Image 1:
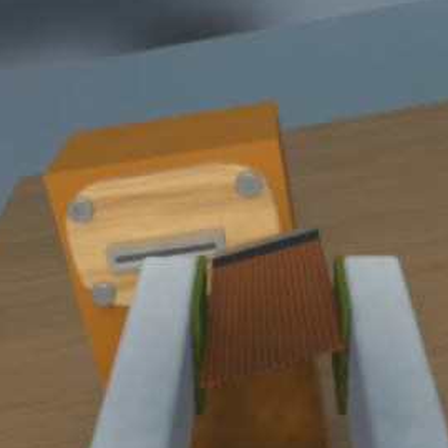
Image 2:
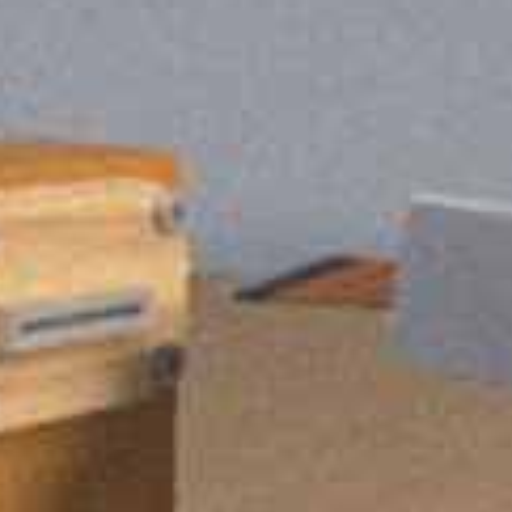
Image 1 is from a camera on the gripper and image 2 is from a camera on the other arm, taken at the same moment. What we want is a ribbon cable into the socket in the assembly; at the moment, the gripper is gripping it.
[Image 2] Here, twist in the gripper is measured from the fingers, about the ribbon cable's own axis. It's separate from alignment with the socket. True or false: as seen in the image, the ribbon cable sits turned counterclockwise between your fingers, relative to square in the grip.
True
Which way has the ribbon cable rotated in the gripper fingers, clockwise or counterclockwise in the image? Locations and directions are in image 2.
Counterclockwise
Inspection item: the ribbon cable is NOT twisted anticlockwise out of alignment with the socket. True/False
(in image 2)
False
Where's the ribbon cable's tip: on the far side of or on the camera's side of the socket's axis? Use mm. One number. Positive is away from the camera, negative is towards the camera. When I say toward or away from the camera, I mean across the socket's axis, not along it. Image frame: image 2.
22.9
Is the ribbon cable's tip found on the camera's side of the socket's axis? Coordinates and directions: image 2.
No
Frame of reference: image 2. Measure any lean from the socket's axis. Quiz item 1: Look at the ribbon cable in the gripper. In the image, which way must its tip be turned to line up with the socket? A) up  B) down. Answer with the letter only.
A
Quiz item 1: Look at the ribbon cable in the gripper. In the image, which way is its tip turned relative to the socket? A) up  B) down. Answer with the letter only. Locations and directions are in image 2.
B
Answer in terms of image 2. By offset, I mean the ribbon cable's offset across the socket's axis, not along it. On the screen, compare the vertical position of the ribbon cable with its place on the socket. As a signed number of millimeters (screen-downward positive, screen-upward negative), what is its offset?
-10.3 mm
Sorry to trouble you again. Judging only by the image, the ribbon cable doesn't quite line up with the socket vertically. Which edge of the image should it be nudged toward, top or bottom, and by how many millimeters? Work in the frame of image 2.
Bottom, 10.3 mm
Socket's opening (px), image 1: (165, 254)
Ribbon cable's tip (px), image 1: (265, 239)
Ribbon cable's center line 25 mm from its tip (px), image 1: (267, 282)
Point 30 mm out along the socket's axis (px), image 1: (150, 316)
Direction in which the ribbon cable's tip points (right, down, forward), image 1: [-0.01, -0.32, 0.95]
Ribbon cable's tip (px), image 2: (261, 276)
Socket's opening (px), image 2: (85, 319)
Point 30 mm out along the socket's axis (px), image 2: (254, 353)
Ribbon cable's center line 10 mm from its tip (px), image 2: (319, 279)
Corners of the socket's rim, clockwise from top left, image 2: (21, 323), (145, 303), (145, 315), (21, 337)
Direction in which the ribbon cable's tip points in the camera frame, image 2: [-0.72, 0.00, 0.69]
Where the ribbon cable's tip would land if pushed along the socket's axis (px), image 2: (203, 267)
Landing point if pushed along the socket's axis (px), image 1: (265, 220)
